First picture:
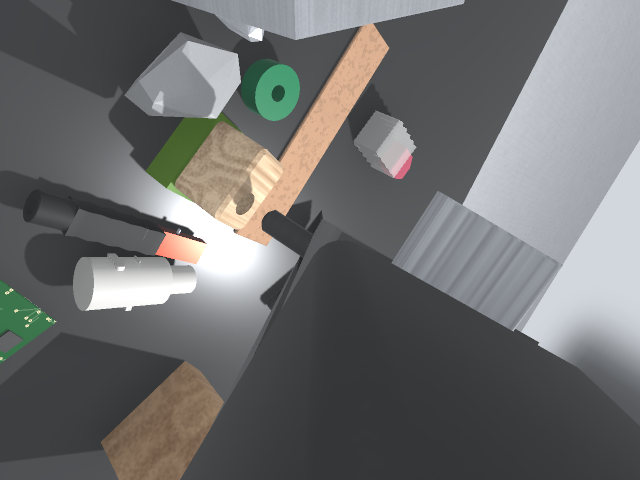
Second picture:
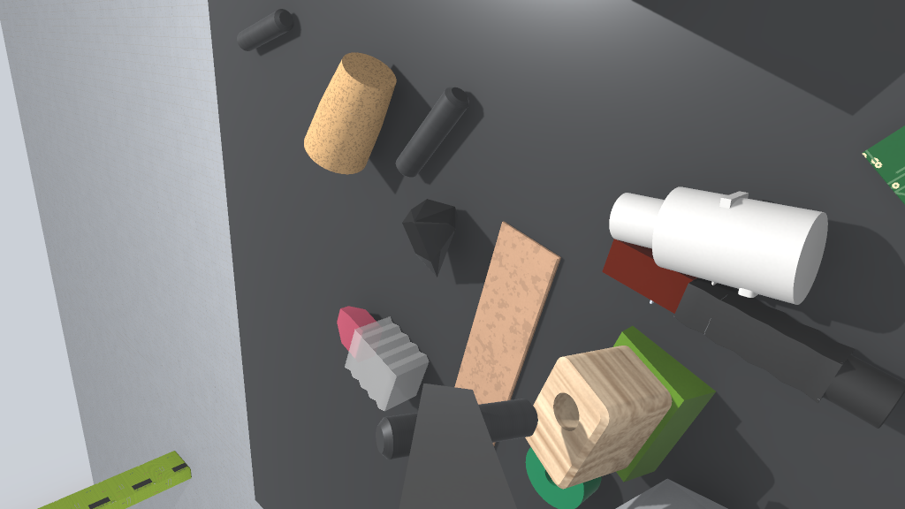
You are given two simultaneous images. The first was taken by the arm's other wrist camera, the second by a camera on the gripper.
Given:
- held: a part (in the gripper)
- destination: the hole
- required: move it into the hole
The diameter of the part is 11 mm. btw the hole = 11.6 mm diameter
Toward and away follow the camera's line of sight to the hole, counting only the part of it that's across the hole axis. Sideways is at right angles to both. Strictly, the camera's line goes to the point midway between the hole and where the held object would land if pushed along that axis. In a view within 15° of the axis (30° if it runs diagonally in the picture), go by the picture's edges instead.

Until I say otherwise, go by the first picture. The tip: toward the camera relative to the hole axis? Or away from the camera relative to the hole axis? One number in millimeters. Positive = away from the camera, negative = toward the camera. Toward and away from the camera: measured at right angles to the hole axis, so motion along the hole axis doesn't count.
1.5

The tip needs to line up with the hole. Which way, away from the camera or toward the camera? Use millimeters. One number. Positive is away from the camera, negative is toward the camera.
-1.5

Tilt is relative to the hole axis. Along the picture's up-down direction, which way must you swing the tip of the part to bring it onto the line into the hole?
Upward

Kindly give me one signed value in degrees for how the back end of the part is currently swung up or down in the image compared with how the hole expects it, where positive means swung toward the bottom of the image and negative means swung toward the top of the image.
-3°

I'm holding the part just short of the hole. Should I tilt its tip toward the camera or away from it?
Away from the camera.
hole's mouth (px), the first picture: (245, 204)
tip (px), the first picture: (266, 218)
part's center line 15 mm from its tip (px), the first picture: (293, 236)
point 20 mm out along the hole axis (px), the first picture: (277, 227)
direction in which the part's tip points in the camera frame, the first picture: [-0.81, -0.53, 0.25]
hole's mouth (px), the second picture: (565, 411)
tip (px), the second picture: (531, 416)
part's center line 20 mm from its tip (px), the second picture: (471, 425)
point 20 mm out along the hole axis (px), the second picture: (513, 424)
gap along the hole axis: 12.1 mm
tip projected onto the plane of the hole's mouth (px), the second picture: (562, 408)
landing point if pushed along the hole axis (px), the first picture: (247, 204)

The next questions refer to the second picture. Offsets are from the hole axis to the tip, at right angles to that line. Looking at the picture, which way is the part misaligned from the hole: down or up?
Up

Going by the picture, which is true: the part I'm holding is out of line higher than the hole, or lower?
higher
